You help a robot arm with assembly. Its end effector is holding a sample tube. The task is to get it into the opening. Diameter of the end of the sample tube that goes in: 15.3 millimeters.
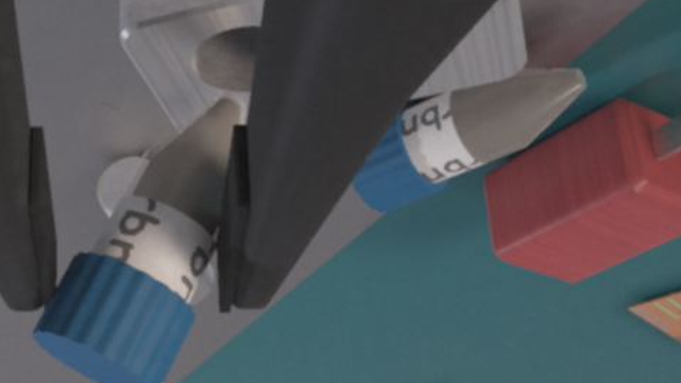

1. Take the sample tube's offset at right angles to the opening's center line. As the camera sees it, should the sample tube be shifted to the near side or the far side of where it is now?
the near side

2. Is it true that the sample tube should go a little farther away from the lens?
No

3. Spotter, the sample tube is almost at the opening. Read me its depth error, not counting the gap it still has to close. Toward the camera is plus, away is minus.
-3.2 mm

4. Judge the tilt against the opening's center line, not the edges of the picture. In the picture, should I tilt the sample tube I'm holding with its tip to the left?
Yes

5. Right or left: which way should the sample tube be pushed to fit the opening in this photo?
It should be pushed to the right.

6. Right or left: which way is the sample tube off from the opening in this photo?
It's off to the left.

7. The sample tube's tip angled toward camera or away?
toward

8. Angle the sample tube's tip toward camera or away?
away
